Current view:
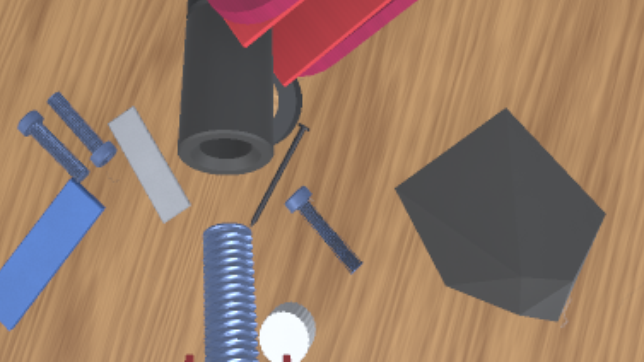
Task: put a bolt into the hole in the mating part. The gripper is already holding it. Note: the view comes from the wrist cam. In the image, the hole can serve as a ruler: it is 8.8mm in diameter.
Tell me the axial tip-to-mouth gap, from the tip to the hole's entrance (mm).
12.4
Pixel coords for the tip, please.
(227, 232)
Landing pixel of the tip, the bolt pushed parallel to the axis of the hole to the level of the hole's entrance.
(229, 158)
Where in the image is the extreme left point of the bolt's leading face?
(202, 233)
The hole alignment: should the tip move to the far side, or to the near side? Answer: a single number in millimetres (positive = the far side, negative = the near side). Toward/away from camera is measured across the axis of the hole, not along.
-1.3
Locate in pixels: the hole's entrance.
(225, 155)
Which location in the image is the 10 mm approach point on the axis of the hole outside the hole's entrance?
(223, 214)
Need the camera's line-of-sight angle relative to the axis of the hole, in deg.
63.9
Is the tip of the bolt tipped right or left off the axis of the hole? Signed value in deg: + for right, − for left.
-3.4
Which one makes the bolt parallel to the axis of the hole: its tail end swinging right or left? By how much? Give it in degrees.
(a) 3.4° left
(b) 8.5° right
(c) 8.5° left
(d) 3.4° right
a
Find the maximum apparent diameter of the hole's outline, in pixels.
53
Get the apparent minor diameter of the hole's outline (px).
24
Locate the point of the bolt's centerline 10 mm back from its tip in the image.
(229, 297)
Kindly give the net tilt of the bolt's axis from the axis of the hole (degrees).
3.9
